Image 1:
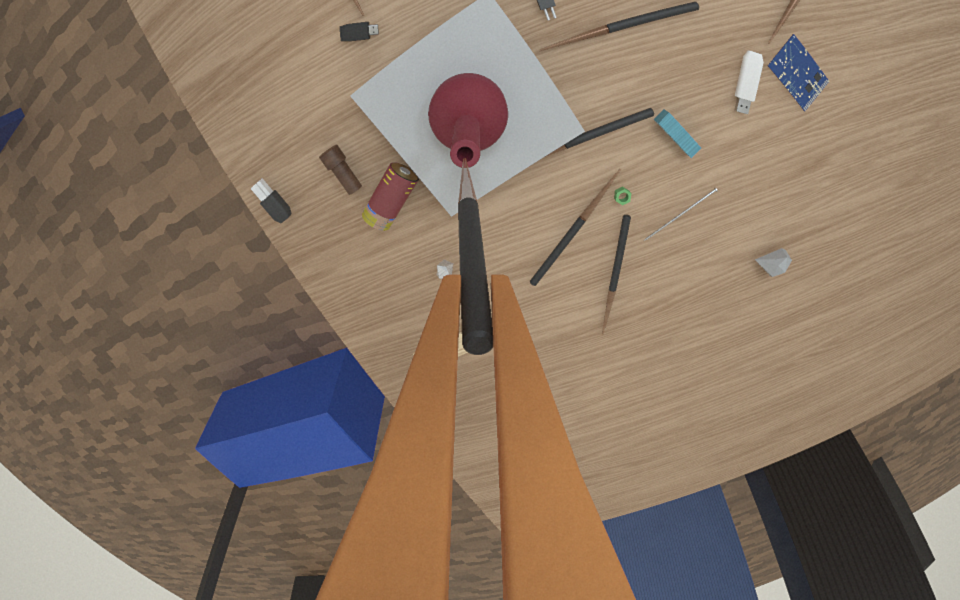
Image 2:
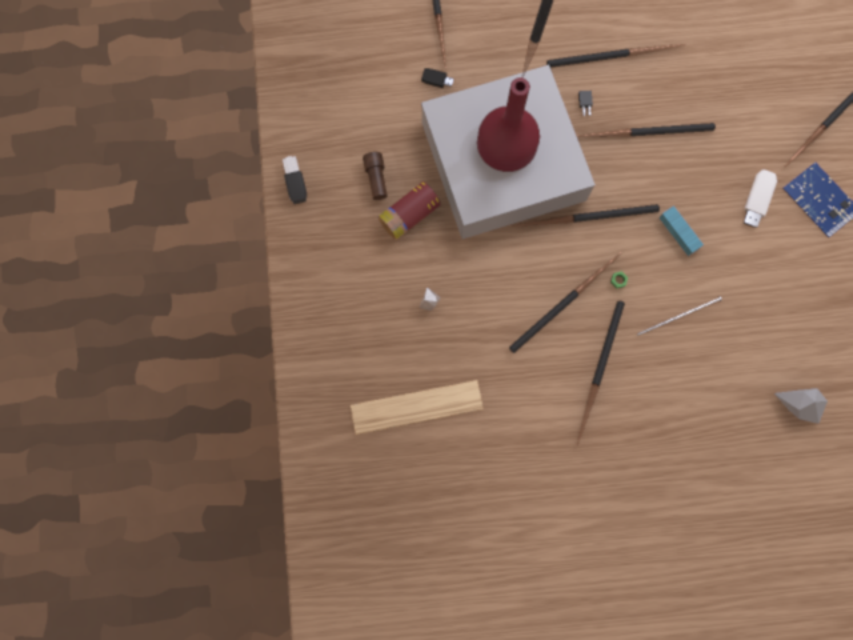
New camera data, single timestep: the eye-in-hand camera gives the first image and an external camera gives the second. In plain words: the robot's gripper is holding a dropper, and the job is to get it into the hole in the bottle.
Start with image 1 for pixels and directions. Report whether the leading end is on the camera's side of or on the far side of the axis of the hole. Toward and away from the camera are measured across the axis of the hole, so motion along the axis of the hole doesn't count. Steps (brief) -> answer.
Image 1: leading end at (464, 159), hole at (465, 154)
Image 2: leading end at (522, 76), hole at (520, 86)
Let g be the gap along the axis, d the offset away from image 1's camera, and s the offset to the right in image 1
s ≈ -0.1 mm
In image 1 it looks 2.4 mm out along the axis: 0.3 g + 0.95 d = 2.4
In image 2 it looks 6.7 mm out along the axis: 0.47 g - 0.87 d - 0.14 s = 6.7
Solving: g = 11.9 mm, d = -1.2 mm
=> Camera's side
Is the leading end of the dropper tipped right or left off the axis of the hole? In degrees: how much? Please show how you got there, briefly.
Leading end at (464, 159)
50 mm back along its center line: (467, 202)
If it were straight, that would be at (461, 202)
The difference has a component of 6.4 px right
At about 2.76 px/mm, that's 6.4 / 2.76 = 2.3 mm
Its tail end leans asin(2.3 / 50) = 3° that way, so its leading end points left
=> 3 deg left
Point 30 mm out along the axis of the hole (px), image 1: (463, 175)
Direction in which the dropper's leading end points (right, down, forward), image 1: [-0.04, -0.57, 0.82]
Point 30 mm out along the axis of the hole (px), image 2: (524, 65)
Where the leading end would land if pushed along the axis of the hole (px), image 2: (520, 84)
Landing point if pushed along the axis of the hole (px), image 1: (465, 151)
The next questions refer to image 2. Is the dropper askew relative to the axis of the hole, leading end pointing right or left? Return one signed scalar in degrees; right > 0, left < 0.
-3
